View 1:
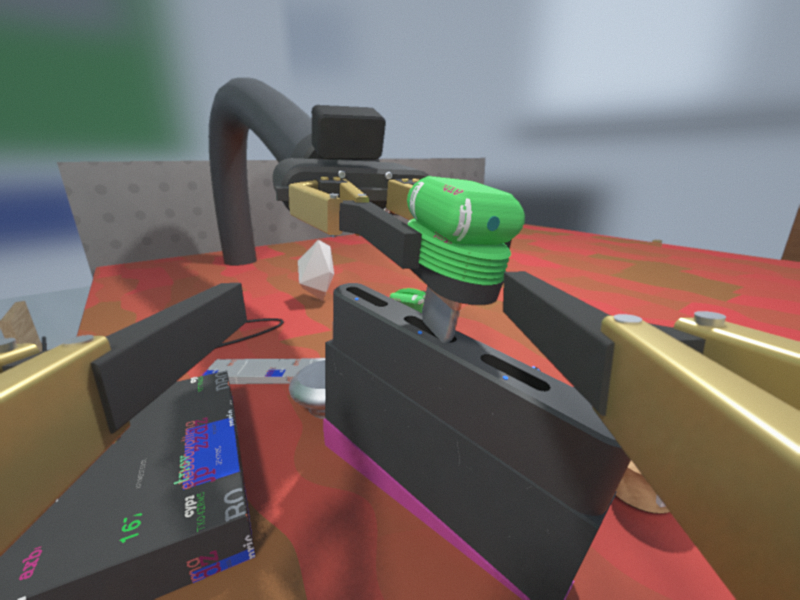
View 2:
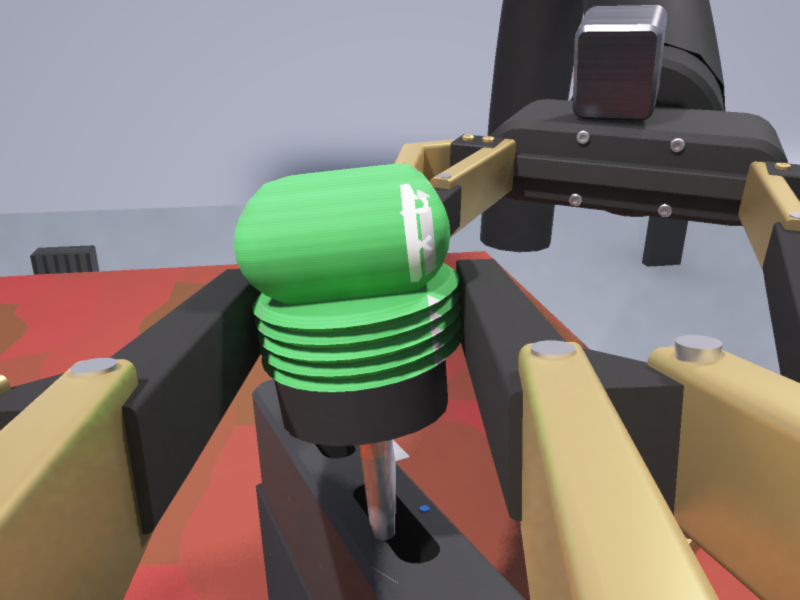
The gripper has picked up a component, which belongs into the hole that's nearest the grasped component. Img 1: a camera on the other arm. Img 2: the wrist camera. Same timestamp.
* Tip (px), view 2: (385, 508)
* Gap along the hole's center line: 0.4 mm
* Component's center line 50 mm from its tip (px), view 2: (355, 271)
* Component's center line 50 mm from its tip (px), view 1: (457, 229)
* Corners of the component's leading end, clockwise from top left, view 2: (378, 482), (395, 480), (394, 538), (374, 540)
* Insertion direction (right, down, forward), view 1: [-0.08, 0.90, 0.43]

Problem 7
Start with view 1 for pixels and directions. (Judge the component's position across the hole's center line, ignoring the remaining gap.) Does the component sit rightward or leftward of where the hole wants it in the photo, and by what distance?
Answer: Rightward, 3.1 mm

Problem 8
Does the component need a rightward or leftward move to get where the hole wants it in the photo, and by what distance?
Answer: Leftward, 3.1 mm

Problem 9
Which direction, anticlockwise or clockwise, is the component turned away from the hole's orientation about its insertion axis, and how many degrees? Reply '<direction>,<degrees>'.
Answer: clockwise,23.9

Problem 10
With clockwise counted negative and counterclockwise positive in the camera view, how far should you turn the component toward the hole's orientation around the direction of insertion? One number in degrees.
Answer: +23.9°

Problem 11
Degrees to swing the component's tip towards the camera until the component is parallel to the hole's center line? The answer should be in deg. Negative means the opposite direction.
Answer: -1.2
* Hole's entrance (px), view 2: (393, 518)
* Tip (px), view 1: (435, 330)

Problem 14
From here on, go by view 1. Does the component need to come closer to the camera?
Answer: No.
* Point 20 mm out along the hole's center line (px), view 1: (434, 291)
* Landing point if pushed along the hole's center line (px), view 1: (435, 331)
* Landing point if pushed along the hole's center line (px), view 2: (386, 509)
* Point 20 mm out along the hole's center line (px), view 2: (388, 428)
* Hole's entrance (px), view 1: (429, 328)

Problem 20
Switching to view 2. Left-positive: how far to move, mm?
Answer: -1.4 mm

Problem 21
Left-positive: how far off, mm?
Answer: 1.4 mm
